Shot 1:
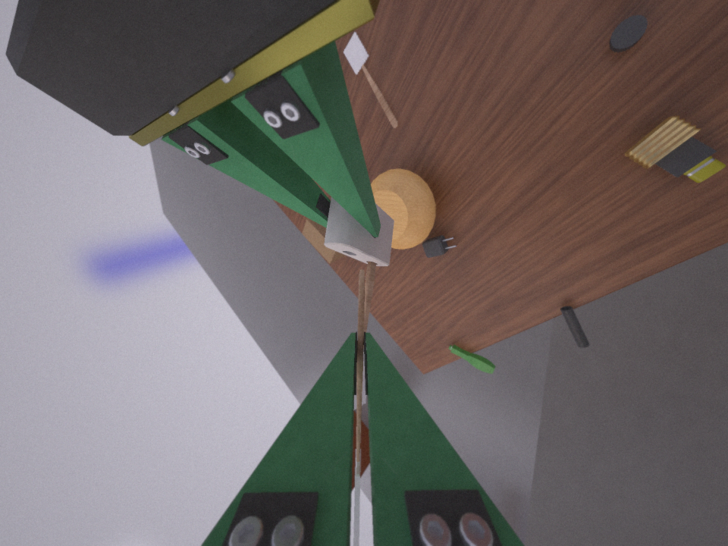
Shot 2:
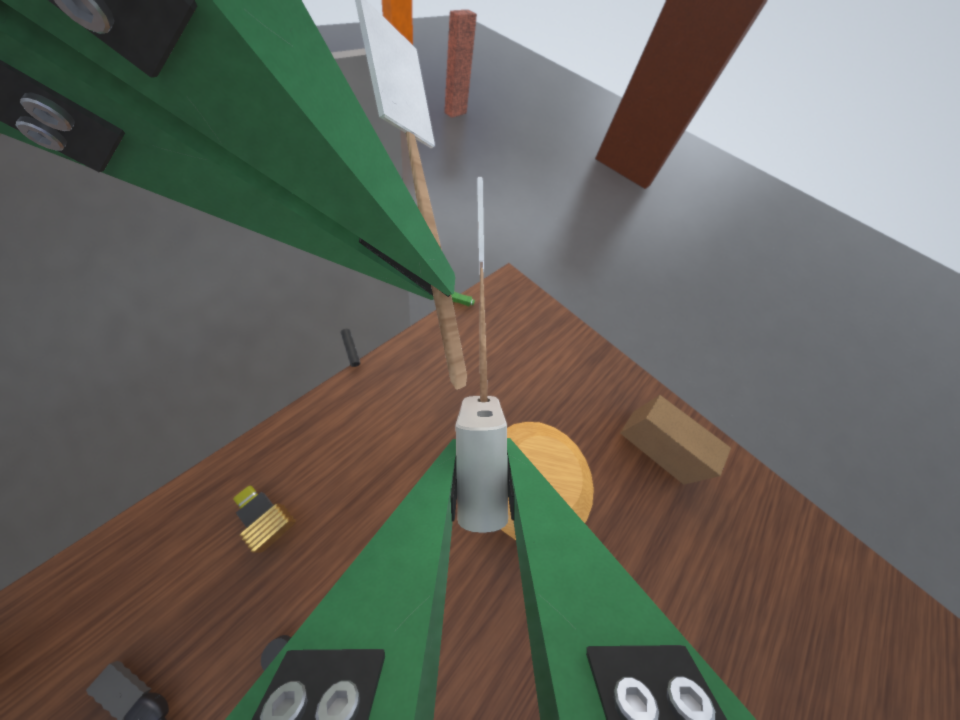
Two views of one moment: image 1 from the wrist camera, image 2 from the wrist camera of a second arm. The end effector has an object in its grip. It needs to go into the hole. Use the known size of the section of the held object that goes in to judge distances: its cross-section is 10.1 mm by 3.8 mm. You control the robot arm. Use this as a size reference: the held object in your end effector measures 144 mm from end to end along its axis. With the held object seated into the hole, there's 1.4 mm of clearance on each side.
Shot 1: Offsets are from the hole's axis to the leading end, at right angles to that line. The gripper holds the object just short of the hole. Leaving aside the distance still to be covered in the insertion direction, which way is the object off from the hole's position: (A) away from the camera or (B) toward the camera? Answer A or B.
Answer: B
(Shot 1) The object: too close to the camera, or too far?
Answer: Too close
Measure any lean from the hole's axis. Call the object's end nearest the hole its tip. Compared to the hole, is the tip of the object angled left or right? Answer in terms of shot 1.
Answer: Left.
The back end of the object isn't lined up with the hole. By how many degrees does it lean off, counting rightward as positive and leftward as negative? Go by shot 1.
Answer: +6°
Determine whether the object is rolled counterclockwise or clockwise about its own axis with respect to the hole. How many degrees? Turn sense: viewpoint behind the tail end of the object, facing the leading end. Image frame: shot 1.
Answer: 30° clockwise
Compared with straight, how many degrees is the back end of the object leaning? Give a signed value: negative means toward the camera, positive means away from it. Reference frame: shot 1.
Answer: -9°
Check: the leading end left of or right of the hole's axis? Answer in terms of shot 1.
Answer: Right
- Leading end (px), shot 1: (362, 270)
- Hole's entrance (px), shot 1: (349, 253)
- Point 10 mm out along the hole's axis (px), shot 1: (347, 267)
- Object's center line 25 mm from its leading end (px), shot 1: (361, 309)
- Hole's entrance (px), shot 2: (484, 413)
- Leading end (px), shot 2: (460, 387)
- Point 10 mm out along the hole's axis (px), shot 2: (484, 390)
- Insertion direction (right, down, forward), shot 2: [0.02, 1.00, 0.03]
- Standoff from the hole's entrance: 0.0112 m
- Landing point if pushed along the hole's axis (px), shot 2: (461, 413)
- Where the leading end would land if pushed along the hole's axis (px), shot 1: (364, 254)
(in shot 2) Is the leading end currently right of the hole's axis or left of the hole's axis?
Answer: Left
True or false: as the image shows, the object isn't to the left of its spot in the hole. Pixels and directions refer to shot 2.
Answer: False
